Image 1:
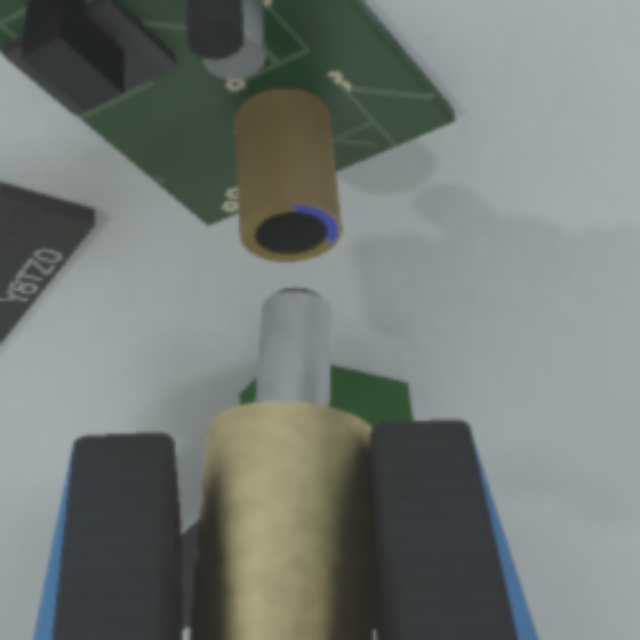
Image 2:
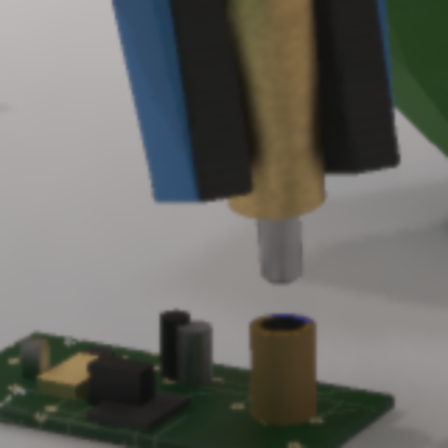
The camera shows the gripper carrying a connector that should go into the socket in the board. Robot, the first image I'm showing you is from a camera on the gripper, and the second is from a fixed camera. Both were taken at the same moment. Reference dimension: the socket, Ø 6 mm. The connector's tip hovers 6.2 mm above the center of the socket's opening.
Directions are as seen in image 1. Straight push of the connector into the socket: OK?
Not yet. Tilt the connector's rear end 7° right and 5° toward the camera, pivoting on its tip. Then push it straight in.
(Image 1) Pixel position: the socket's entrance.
(291, 233)
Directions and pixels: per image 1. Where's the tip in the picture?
(297, 299)
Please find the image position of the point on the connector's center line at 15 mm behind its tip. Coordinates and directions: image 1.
(288, 490)
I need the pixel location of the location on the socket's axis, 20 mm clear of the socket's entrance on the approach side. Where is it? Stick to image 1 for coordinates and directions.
(310, 466)
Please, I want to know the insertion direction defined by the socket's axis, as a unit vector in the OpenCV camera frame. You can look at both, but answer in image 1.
[-0.05, -0.73, 0.68]
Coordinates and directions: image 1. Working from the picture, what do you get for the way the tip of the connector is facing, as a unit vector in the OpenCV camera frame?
[0.06, -0.78, 0.62]
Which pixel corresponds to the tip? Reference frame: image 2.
(282, 278)
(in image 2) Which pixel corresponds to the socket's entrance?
(282, 324)
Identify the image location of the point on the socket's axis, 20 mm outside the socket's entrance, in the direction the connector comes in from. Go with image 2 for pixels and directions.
(280, 173)
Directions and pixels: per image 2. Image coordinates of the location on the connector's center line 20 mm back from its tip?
(272, 133)
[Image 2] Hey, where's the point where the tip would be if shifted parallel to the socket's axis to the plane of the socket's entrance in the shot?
(283, 324)
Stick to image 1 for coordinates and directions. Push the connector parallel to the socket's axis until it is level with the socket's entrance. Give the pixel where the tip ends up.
(291, 233)
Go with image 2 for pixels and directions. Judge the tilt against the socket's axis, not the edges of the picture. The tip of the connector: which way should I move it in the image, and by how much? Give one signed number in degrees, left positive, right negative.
3°
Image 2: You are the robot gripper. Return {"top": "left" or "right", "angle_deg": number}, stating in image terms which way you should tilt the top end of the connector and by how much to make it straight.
{"top": "right", "angle_deg": 3}
